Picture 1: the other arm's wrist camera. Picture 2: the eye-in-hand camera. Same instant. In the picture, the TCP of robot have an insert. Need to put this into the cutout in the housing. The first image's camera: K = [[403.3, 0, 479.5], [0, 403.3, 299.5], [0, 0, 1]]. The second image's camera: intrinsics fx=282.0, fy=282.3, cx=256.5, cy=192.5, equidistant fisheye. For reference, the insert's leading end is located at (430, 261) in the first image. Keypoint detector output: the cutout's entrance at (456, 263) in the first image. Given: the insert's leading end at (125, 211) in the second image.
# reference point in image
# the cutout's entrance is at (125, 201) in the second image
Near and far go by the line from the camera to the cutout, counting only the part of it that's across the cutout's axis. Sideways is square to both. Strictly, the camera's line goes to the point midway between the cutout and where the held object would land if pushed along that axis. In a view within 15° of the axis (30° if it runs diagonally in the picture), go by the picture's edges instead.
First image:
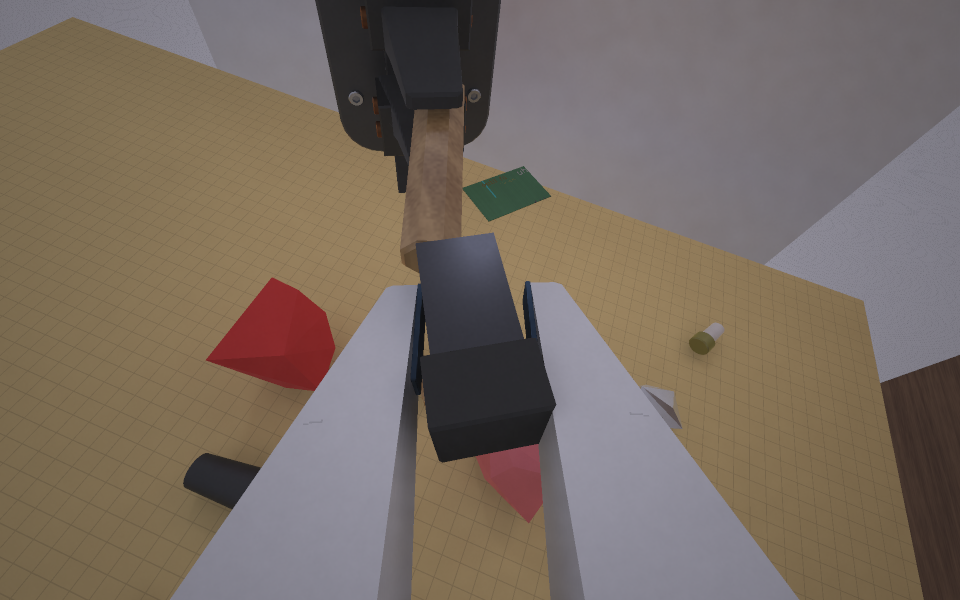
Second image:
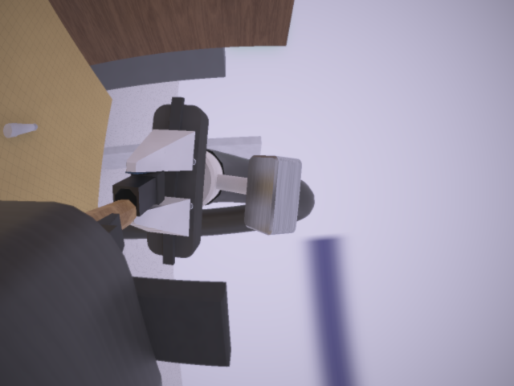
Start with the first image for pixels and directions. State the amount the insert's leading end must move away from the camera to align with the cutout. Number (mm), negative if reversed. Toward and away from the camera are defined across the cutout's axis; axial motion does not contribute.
0
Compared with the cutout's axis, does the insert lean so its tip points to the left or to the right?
left
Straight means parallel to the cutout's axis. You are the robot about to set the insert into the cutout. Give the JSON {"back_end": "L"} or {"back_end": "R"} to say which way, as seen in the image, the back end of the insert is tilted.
{"back_end": "R"}
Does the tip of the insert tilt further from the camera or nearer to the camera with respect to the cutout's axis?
further
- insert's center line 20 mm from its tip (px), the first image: (435, 187)
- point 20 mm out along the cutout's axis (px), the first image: (443, 198)
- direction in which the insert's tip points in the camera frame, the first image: [0.00, 0.89, -0.46]
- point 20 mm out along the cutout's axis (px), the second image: (106, 214)
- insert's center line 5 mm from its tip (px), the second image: (122, 213)
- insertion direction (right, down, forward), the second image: [0.02, -0.26, 0.96]
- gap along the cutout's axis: 1 mm
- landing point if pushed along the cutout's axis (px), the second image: (126, 211)
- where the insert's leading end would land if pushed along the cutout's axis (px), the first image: (431, 266)
